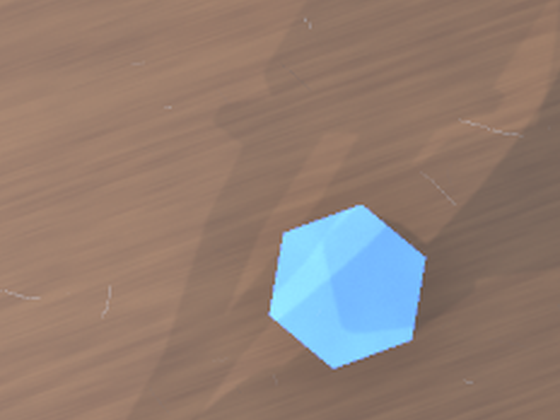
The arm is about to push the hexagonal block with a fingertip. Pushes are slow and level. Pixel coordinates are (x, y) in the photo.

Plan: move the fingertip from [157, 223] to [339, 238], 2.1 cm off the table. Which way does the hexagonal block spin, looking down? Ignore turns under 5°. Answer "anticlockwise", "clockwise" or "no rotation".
clockwise
